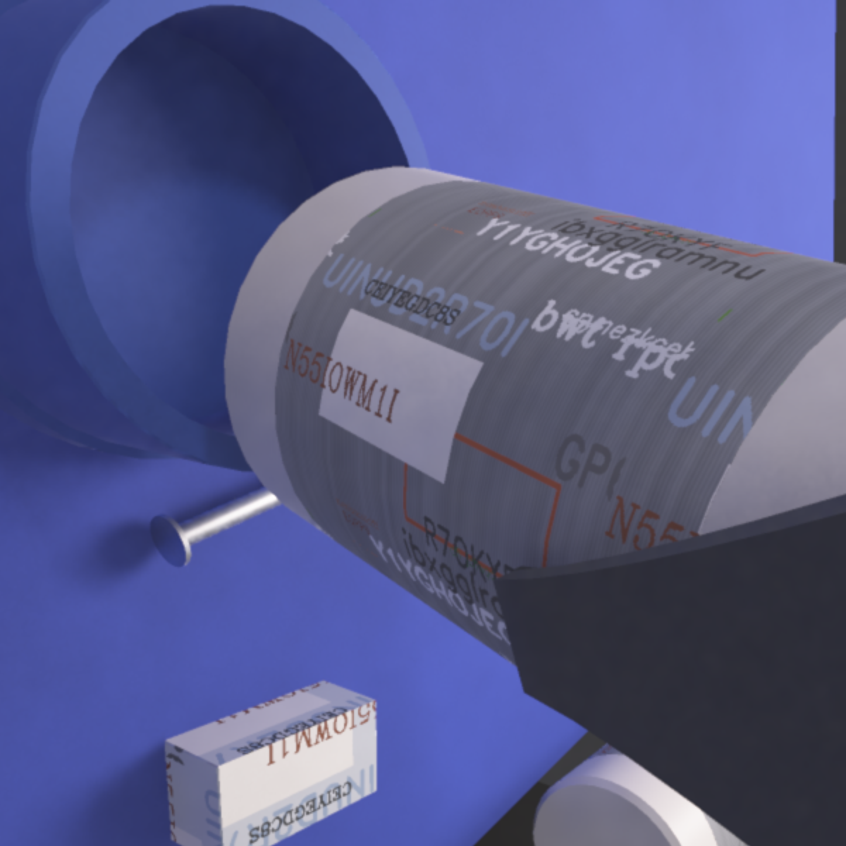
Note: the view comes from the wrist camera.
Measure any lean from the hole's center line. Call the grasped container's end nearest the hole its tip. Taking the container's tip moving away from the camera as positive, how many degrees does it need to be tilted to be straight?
-10°
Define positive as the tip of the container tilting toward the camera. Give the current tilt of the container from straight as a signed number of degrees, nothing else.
-10
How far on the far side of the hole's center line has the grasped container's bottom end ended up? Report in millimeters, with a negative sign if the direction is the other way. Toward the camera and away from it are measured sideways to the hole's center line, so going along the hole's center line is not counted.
+14.5
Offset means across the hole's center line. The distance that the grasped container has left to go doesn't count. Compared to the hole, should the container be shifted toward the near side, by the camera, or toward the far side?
Toward the near side, 14.5 mm.
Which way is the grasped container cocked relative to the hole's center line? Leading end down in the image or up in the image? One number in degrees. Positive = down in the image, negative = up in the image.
-10
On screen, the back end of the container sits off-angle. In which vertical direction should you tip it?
Up
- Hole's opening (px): (276, 236)
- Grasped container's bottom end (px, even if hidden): (397, 359)
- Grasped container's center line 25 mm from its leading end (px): (485, 398)
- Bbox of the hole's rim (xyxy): [70, 5, 421, 439]
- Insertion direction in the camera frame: [-0.84, -0.18, 0.52]
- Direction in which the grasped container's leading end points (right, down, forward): [-0.71, -0.36, 0.61]
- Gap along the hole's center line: 14.2 mm
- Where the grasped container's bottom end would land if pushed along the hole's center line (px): (342, 352)
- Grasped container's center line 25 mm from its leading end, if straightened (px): (507, 372)
